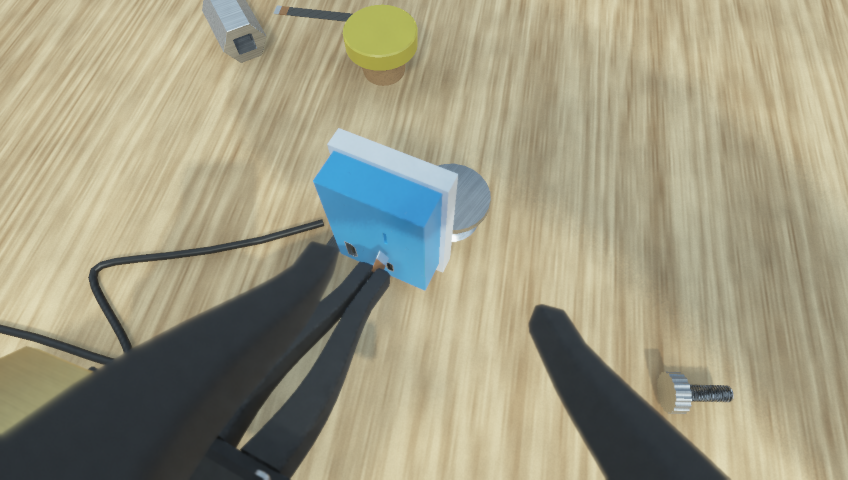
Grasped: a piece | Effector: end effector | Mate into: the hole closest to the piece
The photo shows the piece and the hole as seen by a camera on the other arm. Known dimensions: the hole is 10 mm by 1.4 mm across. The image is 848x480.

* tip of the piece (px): (384, 254)
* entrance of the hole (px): (384, 238)
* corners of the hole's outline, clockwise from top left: (382, 232), (385, 234), (387, 244), (384, 243)
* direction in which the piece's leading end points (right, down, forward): [0.36, -0.89, 0.27]
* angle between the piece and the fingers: 31°

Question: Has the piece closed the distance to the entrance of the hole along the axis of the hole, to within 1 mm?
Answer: no
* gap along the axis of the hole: 3.9 mm
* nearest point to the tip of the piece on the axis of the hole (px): (380, 245)
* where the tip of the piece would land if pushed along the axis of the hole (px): (388, 247)

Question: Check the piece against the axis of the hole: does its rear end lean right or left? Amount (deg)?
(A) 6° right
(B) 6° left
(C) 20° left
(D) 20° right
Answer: A

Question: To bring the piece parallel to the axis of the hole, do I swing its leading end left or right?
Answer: right

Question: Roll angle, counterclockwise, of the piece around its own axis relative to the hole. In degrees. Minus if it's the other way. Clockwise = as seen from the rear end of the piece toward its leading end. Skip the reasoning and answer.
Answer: +19

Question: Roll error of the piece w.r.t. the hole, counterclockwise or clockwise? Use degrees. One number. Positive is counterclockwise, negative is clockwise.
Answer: +19

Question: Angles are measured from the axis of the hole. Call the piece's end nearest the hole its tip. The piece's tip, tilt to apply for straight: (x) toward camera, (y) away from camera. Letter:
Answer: y

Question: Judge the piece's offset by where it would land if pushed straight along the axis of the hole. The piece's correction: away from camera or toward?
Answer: Toward the camera.

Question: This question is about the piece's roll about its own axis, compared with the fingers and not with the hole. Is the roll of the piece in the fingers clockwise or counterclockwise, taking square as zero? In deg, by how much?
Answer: counterclockwise, 15°
